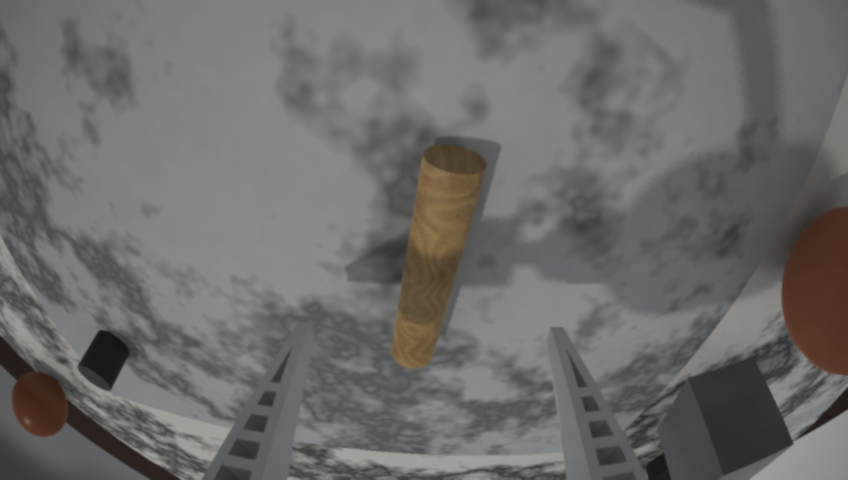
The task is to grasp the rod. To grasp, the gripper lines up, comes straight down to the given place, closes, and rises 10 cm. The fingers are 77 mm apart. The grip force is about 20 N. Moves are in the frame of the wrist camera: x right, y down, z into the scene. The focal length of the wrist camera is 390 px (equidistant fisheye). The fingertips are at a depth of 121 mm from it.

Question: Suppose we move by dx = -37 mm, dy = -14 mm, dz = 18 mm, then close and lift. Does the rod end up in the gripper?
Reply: No

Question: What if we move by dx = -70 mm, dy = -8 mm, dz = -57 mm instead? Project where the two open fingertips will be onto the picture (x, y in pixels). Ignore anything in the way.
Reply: (29, 322) and (260, 369)

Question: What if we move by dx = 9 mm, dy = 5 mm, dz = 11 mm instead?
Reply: (345, 339) and (561, 340)

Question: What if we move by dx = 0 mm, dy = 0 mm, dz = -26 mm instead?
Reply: (286, 352) and (576, 356)

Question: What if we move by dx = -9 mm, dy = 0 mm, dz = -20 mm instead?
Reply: (262, 344) and (538, 353)

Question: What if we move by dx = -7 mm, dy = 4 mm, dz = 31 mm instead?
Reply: (316, 321) and (506, 325)
